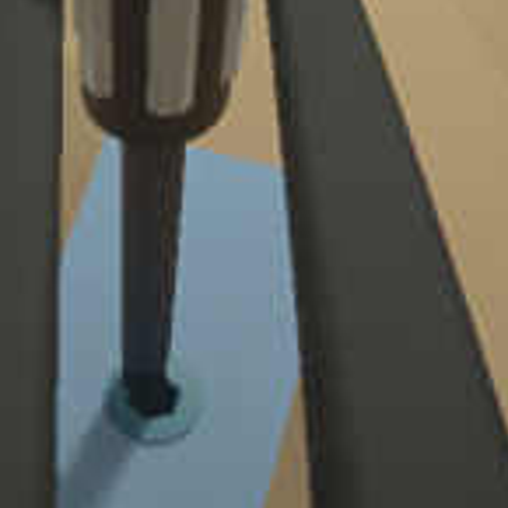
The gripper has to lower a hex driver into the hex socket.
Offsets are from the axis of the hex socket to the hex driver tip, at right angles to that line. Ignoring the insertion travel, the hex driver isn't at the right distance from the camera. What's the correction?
Bring it closer to the camera.

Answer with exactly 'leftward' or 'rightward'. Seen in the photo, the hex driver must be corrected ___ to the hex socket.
rightward

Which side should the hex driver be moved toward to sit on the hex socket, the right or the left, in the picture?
right

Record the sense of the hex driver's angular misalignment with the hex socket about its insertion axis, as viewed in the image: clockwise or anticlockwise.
anticlockwise

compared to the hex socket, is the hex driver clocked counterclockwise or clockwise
counterclockwise

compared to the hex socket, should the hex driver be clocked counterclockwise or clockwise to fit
clockwise

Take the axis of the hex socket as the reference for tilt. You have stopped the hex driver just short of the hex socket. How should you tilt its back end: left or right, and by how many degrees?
Right, 3°

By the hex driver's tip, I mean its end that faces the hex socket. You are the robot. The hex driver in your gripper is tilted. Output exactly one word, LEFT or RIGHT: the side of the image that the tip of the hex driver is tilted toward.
RIGHT
